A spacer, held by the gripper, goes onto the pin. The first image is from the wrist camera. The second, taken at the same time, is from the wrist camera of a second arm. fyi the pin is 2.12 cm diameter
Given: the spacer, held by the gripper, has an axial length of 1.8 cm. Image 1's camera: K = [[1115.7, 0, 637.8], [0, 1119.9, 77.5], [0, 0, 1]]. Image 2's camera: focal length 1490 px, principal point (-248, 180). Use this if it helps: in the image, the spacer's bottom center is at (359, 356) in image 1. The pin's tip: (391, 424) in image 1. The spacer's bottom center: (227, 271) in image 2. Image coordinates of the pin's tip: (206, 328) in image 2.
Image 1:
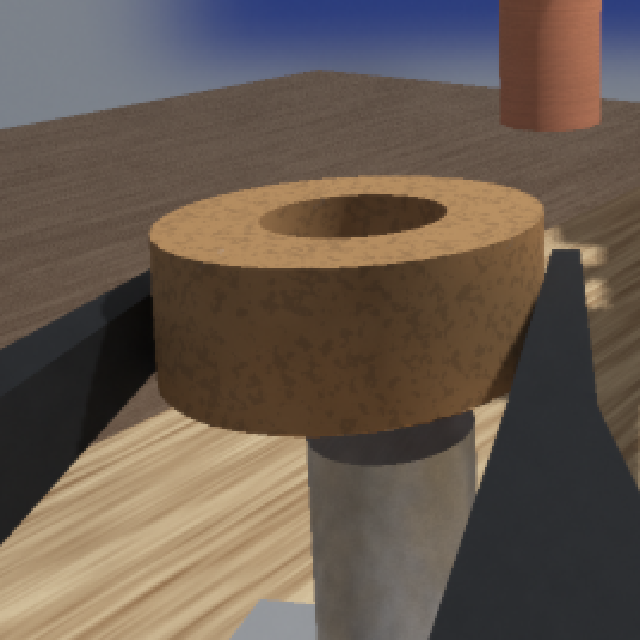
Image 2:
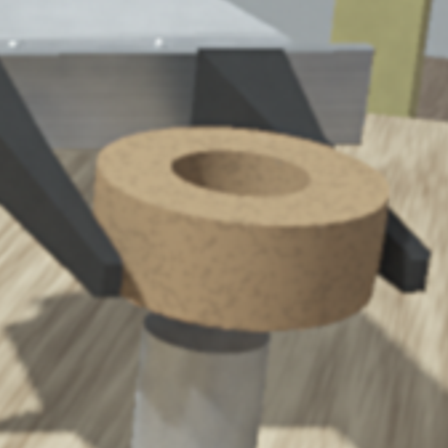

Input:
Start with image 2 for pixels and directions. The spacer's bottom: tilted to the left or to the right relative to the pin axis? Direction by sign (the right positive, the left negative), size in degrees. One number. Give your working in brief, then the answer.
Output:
Bottom at (227, 271)
10 mm back along its center line: (234, 217)
If it were straight, that would be at (233, 216)
The difference has a component of 1.0 px to the right
At about 6.2 px/mm, that's 1.0 / 6.2 = 0.2 mm
Its back end leans asin(0.2 / 10) = 1° that way, so its bottom points to the left
Answer: -1
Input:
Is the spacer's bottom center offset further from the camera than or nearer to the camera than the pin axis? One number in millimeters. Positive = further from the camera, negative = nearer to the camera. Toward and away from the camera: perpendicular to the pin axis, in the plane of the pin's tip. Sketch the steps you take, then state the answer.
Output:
Image 2: bottom at (227, 271), pin at (206, 328)
Image 1: bottom at (359, 356), pin at (391, 424)
Let g be the gap along the axis, d the offset away from image 2's camera, and s the offset to the right in image 2
s ≈ 2.5 mm
In image 2 it looks 10.2 mm out along the axis: 0.92 g + 0.39 d = 10.2
In image 1 it looks 8.5 mm out along the axis: 0.9 g - 0.36 d + 0.24 s = 8.5
Solving: g = 9.9 mm, d = 2.8 mm
Answer: 2.8
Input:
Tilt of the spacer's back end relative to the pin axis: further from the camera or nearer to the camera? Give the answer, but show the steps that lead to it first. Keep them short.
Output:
If it were straight, the spacer would be seen about 69° from end-on
It's seen about 67° from end-on
Its back end leans 69 - 67 = 2° nearer to the camera, so its bottom points further from the camera
Answer: Nearer
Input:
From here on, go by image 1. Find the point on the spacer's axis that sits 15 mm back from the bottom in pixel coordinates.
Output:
(355, 240)
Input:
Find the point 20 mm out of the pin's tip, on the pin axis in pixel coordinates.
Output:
(386, 275)
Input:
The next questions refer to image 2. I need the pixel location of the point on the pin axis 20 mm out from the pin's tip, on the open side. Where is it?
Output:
(217, 220)
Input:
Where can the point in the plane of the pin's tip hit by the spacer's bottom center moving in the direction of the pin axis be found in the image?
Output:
(221, 324)
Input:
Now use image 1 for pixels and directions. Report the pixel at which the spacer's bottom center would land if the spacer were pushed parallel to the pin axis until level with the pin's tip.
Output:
(362, 430)
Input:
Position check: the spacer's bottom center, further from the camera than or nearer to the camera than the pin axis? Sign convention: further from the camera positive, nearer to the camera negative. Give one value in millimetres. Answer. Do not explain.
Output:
-0.9
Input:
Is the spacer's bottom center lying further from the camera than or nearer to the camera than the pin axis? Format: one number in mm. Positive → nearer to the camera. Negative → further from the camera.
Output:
0.9
